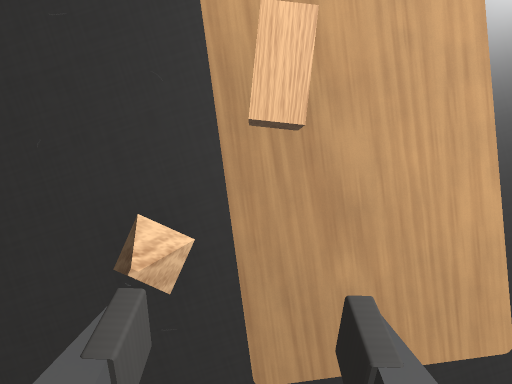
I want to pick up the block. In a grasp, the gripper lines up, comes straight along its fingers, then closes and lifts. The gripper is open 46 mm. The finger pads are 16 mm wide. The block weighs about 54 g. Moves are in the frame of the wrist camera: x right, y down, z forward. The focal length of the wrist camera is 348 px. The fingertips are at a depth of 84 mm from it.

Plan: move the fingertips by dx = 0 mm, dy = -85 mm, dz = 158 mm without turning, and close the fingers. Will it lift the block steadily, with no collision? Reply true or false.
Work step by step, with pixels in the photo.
Open fingertips: [219, 114] and [285, 116]
Their height above the table: 11 mm
Way in: a finger hits the block at [298, 124].
Answer: false

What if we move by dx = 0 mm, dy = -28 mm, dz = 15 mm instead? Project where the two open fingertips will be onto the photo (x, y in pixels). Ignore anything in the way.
[165, 198] and [326, 204]

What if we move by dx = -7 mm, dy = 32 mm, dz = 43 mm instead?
[167, 363] and [293, 366]

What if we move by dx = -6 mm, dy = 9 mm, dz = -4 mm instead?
[118, 364] and [317, 370]
